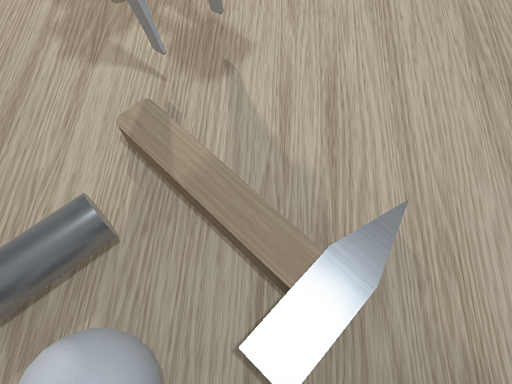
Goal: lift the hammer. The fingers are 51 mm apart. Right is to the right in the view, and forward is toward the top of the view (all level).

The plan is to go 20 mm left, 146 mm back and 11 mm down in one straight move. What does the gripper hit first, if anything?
The hammer
